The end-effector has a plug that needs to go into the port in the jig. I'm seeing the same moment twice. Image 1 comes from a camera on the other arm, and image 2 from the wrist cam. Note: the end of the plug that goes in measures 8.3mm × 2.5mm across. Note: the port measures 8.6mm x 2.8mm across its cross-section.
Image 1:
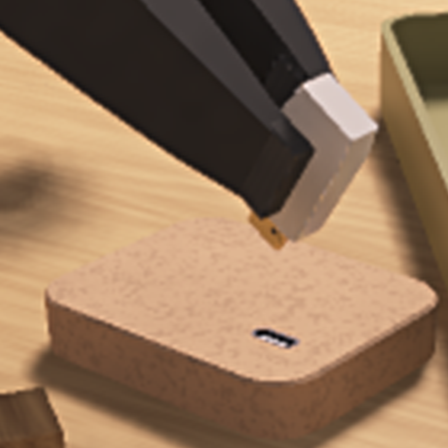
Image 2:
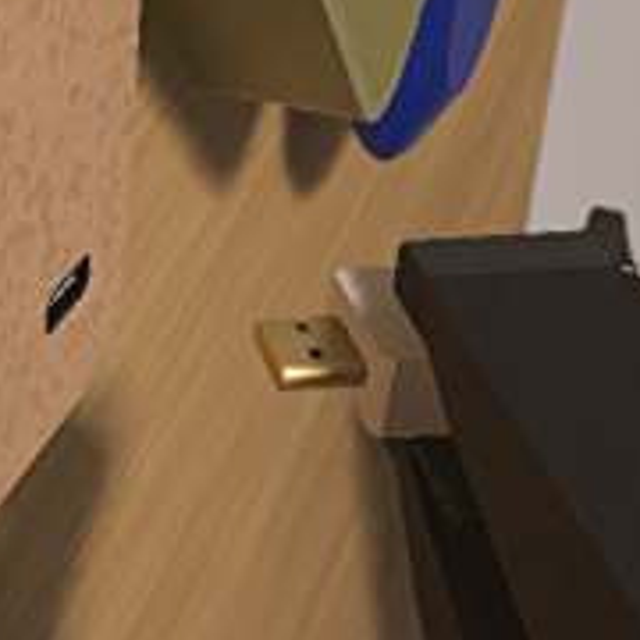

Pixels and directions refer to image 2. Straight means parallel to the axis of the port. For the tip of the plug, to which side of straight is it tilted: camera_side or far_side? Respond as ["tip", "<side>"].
["tip", "camera_side"]

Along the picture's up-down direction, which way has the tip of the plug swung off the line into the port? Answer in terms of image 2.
Downward

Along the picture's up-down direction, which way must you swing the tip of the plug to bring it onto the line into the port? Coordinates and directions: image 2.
Upward

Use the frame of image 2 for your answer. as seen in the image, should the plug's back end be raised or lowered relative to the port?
it should be lowered.

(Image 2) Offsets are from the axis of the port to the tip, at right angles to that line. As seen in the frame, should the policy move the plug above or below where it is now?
Above

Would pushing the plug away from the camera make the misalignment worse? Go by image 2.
No
